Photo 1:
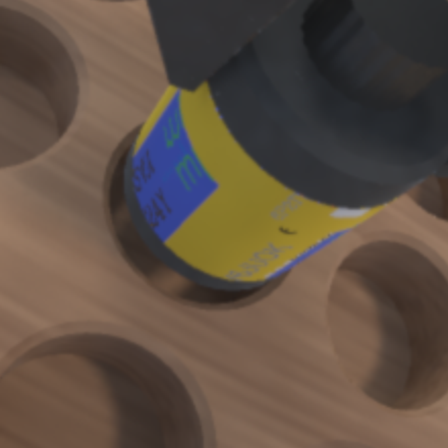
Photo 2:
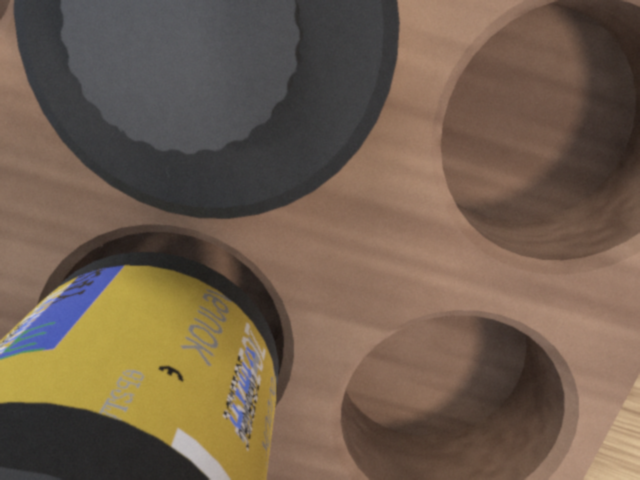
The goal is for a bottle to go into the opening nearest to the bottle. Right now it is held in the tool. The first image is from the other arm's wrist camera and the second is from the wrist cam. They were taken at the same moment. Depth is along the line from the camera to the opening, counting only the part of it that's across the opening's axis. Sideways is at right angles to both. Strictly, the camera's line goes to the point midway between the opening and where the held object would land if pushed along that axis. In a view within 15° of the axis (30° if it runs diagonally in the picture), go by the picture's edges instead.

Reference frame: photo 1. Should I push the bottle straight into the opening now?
Yes. It's lined up and straight, so push it straight in.
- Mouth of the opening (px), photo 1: (207, 205)
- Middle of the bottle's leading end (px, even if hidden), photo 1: (216, 197)
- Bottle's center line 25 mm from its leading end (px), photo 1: (269, 144)
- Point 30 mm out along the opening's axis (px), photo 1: (269, 143)
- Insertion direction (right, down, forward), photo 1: [-0.38, 0.42, 0.83]
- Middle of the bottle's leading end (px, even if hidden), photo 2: (158, 361)
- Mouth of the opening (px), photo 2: (164, 347)
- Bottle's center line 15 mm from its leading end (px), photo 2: (134, 410)
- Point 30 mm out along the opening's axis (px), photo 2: (112, 453)
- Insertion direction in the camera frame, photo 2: [0.00, -0.32, 0.95]
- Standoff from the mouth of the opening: 4.8 mm
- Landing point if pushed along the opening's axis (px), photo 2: (165, 347)
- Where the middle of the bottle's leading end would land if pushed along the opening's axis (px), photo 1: (208, 206)
